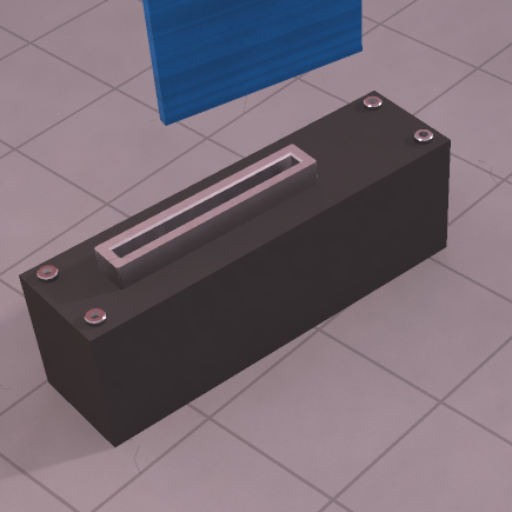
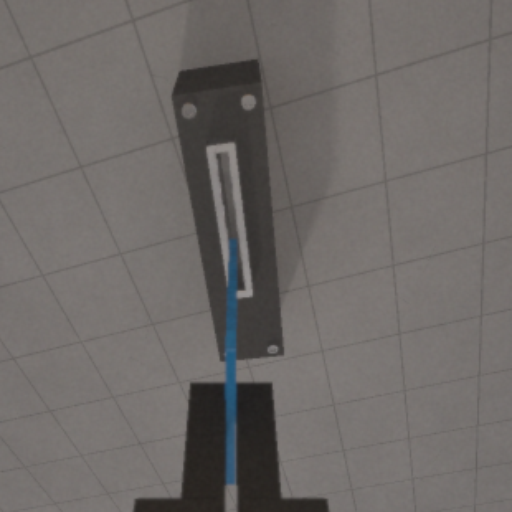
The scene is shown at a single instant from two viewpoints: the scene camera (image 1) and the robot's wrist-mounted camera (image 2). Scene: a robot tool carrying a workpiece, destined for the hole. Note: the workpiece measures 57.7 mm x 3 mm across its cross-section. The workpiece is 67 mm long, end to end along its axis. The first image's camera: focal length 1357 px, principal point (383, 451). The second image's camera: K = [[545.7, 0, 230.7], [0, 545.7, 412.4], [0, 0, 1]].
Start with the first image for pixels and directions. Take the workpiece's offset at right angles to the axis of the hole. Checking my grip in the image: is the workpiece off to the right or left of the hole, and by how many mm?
Right, 17.3 mm
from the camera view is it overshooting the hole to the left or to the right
to the right
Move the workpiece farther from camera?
No
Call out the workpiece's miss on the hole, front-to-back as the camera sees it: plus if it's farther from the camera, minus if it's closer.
+9.3 mm
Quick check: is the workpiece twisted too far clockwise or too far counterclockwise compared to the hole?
clockwise
